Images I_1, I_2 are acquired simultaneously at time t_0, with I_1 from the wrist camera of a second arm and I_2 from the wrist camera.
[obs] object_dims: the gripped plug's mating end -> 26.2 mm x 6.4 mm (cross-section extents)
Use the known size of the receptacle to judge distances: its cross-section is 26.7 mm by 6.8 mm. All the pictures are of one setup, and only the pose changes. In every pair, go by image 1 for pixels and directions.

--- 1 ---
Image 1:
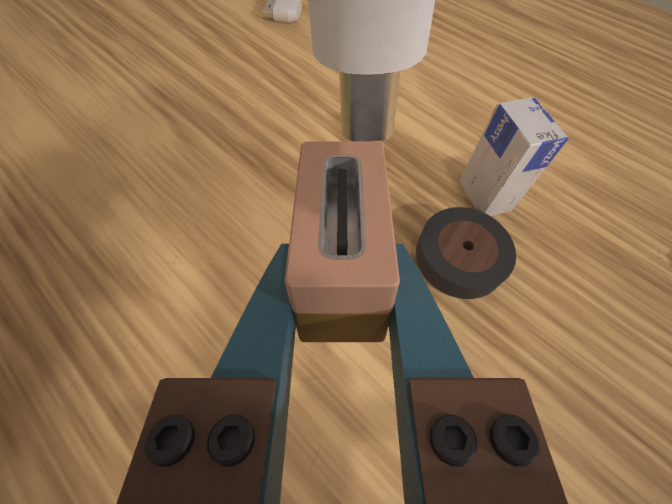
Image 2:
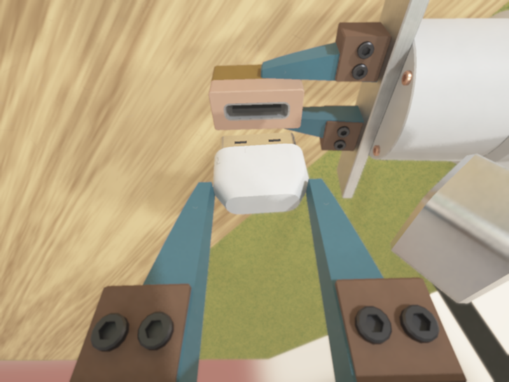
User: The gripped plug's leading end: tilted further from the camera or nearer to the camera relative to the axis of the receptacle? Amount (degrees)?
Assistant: Further, 2.6°

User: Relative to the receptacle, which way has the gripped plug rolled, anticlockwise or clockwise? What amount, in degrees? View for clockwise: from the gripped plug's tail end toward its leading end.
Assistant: 0.0°

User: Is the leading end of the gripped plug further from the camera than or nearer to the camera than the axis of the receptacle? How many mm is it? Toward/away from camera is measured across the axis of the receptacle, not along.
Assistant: Further, 0.2 mm

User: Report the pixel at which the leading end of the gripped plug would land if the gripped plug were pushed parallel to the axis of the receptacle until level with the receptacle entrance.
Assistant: [358, 200]

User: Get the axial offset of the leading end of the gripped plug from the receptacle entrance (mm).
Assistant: 23.4 mm

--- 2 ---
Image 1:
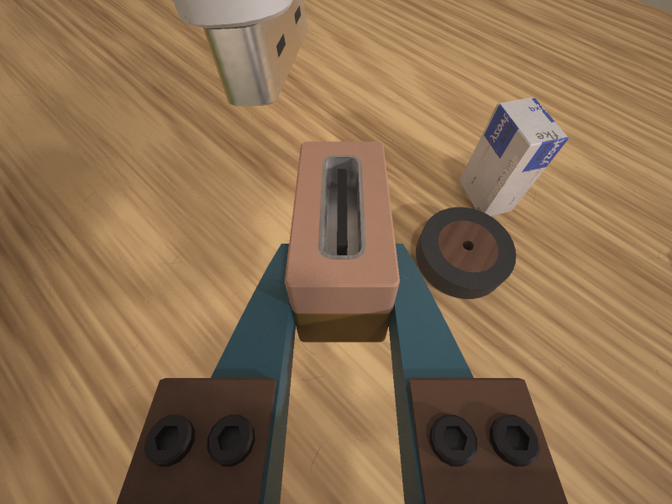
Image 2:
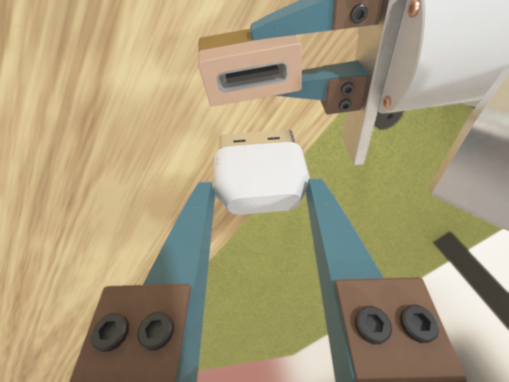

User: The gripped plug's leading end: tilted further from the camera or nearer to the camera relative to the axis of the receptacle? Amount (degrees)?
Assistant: Nearer, 3.4°

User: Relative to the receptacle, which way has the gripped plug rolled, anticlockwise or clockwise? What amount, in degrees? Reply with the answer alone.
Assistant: Clockwise, 5.4°

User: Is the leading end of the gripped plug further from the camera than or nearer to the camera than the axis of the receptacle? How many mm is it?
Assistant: Further, 4.4 mm

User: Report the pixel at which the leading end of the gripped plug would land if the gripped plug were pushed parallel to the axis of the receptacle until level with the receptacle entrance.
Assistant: [293, 188]

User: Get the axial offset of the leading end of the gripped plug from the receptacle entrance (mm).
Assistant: 24.8 mm

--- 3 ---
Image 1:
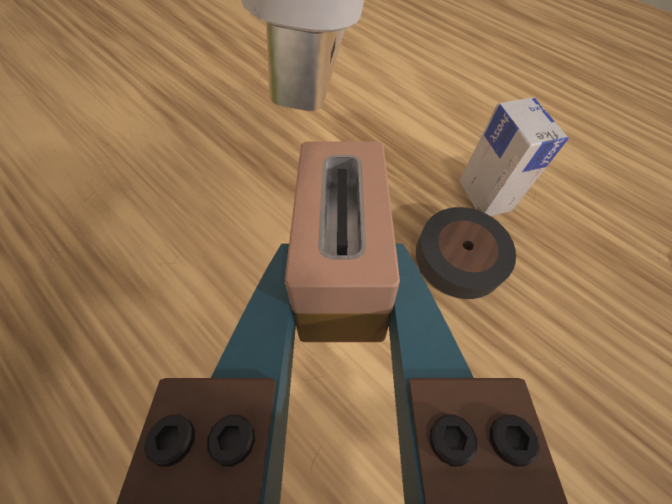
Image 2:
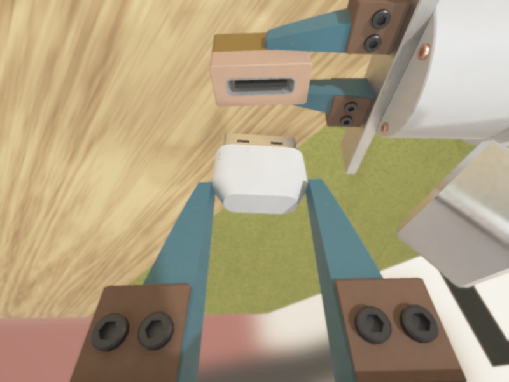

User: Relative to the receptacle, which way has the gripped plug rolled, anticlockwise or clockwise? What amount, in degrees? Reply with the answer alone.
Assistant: Clockwise, 6.6°

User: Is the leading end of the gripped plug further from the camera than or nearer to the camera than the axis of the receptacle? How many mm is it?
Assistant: Further, 1.7 mm

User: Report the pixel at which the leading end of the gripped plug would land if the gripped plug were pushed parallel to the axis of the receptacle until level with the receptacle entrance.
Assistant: [321, 195]

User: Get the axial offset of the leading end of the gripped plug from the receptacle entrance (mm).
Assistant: 26.0 mm

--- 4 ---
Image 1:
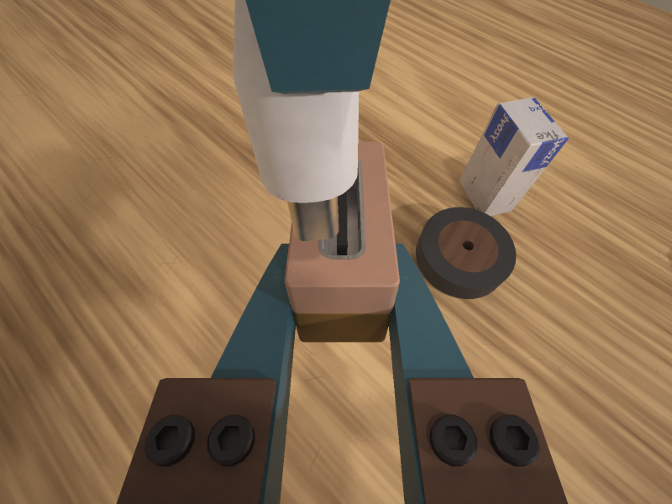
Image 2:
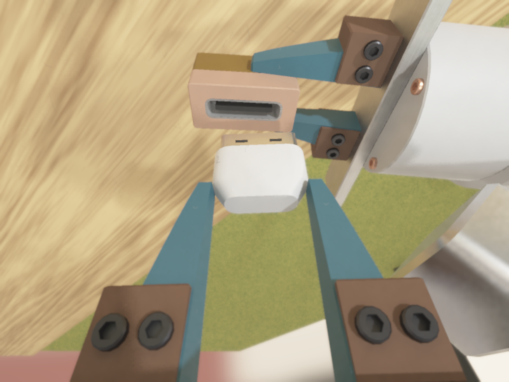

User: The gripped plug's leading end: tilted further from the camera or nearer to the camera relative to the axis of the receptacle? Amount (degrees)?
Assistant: Further, 0.4°

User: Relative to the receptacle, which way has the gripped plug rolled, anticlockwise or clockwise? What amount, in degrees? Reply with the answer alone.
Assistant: Anticlockwise, 5.4°

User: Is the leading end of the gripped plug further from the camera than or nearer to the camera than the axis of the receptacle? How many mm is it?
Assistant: Nearer, 5.2 mm

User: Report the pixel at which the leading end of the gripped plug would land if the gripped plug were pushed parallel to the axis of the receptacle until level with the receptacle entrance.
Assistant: [316, 221]

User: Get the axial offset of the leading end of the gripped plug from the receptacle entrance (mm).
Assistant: 10.7 mm
